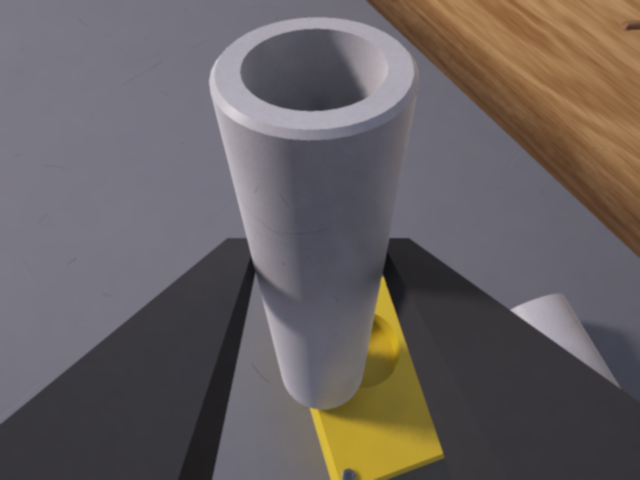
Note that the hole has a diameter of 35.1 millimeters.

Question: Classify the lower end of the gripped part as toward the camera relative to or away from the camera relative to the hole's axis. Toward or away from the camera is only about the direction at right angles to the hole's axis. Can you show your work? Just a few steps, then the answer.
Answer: Tip at (322, 367), hole at (360, 347)
Gap along the axis ≈ 4.3 mm
Pushed straight in, it lands at (321, 369)
Its miss has a component of 33.4 px toward the camera
Scale that way ≈ 2.25 px/mm
Offset = 33.4 / 2.25 = 14.8 mm
=> Toward
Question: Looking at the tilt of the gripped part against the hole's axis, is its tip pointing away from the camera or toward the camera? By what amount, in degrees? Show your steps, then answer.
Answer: If it were straight, the gripped part would be seen about 14° from end-on
It's seen about 20° from end-on
Its rear end leans 20 - 14 = 6° away from the camera, so its tip points toward the camera
=> Toward, 6°
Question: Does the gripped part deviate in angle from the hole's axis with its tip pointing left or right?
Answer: Right
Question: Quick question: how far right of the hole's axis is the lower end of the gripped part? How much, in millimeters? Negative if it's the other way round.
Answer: -13.4
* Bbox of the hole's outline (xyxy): [321, 310, 399, 387]
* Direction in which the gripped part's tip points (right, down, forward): [0.02, 0.59, 0.80]
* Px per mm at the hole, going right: 2.3
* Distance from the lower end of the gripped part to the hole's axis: 20.0 mm
